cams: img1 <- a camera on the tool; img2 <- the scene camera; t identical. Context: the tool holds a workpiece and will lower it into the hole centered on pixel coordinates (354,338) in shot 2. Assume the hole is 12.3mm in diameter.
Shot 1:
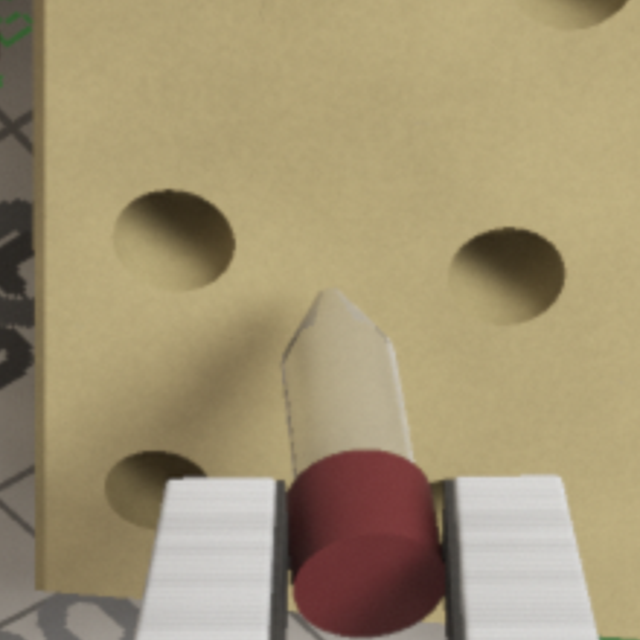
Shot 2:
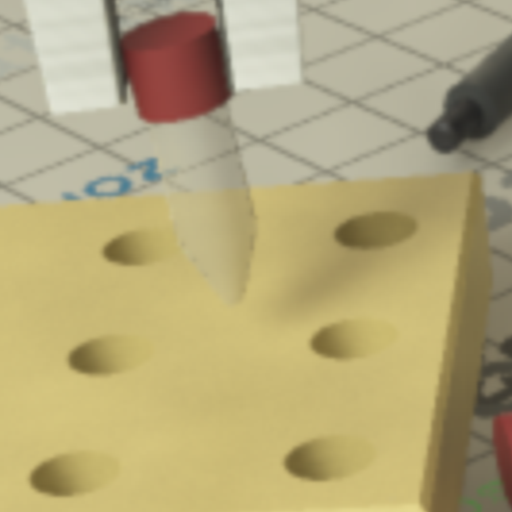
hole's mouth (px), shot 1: (174, 241)
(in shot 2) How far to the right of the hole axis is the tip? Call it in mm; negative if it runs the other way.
-15.6
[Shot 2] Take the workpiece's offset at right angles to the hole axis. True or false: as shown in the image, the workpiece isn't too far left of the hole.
False
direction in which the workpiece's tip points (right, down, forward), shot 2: [0.22, 0.81, 0.55]
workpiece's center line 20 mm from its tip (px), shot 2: (200, 164)
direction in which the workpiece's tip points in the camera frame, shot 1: [-0.13, -0.73, 0.67]
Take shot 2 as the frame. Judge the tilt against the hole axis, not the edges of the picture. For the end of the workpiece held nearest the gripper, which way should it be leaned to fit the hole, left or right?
right
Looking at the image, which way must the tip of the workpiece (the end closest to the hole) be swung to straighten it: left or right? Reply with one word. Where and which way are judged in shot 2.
left
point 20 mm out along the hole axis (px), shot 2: (337, 204)
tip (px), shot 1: (329, 298)
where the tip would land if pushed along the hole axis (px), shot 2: (241, 345)
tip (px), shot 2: (234, 301)
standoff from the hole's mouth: 6.7 mm
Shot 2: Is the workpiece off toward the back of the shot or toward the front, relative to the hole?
Toward the back
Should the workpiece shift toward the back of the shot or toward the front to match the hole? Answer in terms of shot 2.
Toward the front
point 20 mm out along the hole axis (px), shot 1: (158, 364)
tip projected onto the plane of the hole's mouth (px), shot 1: (329, 259)
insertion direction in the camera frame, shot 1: [-0.04, -0.70, 0.72]
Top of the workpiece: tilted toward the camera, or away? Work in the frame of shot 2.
Away
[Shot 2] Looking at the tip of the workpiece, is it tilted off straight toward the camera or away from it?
Toward
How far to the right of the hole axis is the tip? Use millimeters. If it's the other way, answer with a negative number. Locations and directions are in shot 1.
15.8
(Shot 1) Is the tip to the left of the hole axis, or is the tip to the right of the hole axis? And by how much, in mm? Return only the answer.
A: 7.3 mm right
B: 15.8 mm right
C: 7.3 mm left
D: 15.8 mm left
B
